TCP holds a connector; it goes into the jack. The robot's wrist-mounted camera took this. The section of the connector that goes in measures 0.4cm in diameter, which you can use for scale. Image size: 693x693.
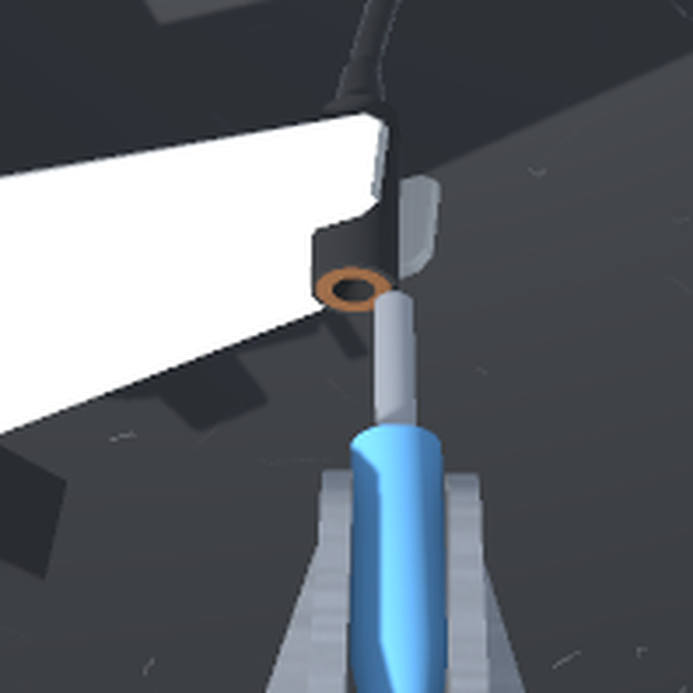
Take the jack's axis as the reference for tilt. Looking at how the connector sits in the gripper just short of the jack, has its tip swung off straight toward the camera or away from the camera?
Its tip has swung 3° away from the camera.
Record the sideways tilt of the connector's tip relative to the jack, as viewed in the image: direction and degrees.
Left, 2°
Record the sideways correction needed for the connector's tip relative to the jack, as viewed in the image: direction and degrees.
Right, 2°
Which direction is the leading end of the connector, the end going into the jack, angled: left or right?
left
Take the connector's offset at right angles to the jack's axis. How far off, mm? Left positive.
-4.2 mm
